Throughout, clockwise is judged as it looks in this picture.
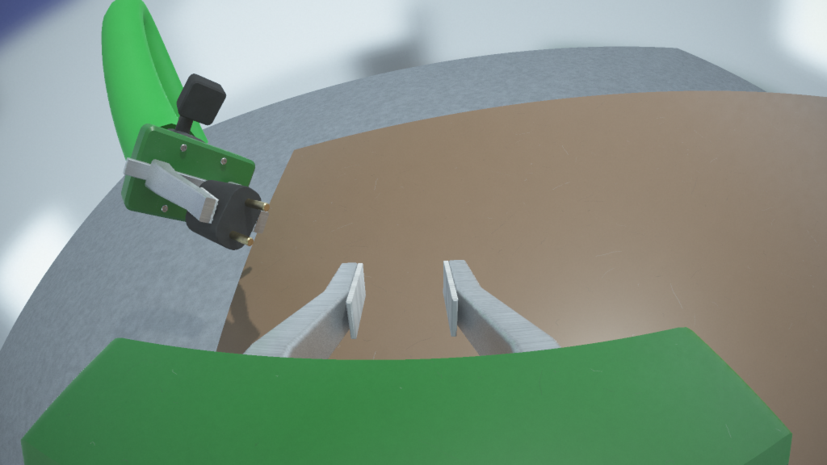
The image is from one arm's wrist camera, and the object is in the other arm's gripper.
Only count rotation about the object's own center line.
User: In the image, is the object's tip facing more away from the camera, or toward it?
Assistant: Toward
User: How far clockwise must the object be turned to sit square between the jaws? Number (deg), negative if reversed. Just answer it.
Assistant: -15
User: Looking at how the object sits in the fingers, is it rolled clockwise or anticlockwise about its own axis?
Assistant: Clockwise
